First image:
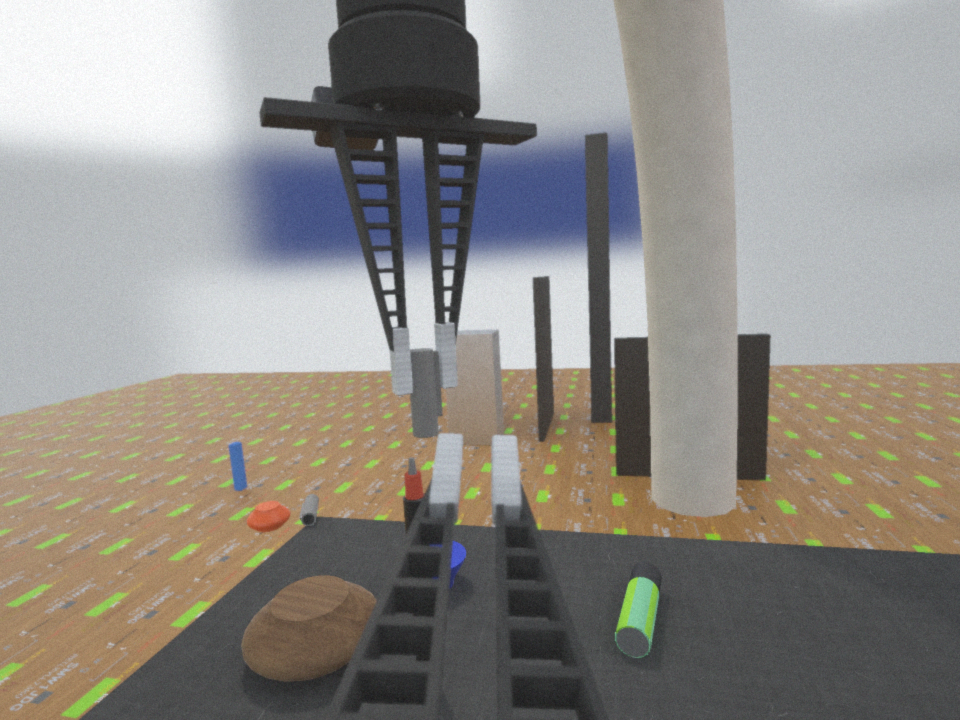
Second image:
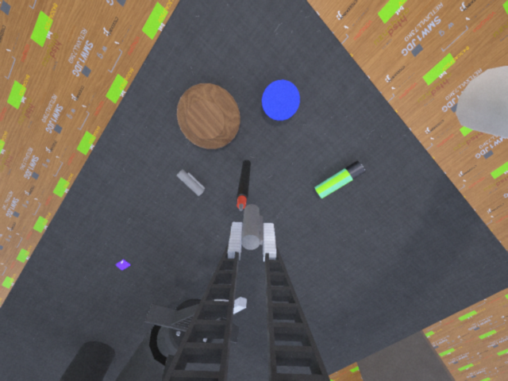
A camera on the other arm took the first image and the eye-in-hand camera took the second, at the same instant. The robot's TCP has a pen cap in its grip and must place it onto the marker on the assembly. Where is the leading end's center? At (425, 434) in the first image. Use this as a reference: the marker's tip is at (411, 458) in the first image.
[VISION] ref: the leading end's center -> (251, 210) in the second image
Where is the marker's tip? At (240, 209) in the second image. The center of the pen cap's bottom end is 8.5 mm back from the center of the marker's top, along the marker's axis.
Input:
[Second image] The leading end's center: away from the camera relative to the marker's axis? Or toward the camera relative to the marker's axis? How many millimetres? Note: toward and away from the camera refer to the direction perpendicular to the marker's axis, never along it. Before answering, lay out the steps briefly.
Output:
The second image: leading end at (251, 210), marker at (240, 209)
The first image: leading end at (425, 434), marker at (411, 458)
Let g be the gap along the axis, d the offset away from the second image's camera, and s the offset to the right in the second image
s ≈ 9.4 mm
In the second image it looks -0.6 mm out along the axis: 0.52 g + 0.85 d - 0.04 s = -0.6
In the first image it looks 10.5 mm out along the axis: 0.95 g - 0.32 d + 0.08 s = 10.5
Solving: g = 8.4 mm, d = -5.4 mm
=> Toward, 5.4 mm
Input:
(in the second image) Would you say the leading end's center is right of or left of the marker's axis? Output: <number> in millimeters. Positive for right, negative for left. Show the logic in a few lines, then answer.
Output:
Leading end at (251, 210), marker at (240, 209)
Gap along the axis ≈ 8.5 mm
Pushed straight on, it lands at (252, 205)
Its miss has a component of 10.9 px right
Scale that way ≈ 1.15 px/mm
Offset = 10.9 / 1.15 = 9.5 mm
=> 9.5
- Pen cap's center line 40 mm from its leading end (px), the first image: (419, 351)
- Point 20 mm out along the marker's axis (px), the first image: (408, 416)
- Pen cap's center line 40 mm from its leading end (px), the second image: (250, 241)
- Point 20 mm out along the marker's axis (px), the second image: (239, 222)
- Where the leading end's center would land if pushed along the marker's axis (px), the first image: (427, 451)
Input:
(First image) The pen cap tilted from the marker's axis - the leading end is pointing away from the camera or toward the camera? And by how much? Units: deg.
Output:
0°
